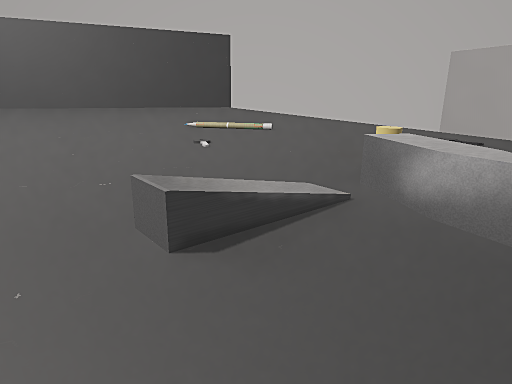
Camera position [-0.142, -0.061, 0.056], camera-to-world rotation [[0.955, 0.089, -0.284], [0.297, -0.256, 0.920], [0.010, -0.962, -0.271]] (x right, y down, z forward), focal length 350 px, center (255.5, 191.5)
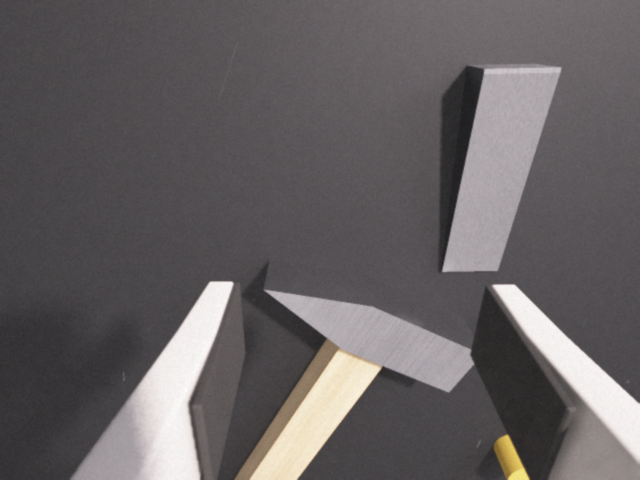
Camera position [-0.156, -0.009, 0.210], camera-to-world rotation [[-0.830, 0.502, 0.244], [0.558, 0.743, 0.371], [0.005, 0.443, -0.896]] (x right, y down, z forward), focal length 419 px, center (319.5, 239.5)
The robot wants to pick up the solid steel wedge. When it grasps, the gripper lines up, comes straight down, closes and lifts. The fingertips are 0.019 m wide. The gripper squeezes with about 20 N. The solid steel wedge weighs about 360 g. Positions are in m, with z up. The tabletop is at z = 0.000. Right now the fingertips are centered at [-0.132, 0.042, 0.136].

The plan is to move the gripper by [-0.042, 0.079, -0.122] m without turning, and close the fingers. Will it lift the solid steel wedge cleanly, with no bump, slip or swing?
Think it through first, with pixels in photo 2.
Open fingertips: [436, 241] and [533, 242]
Their height above the table: 0.014 m
Way in: clear.
Between the pads: nothing. They close 0.004 m short of it.
Answer: No.
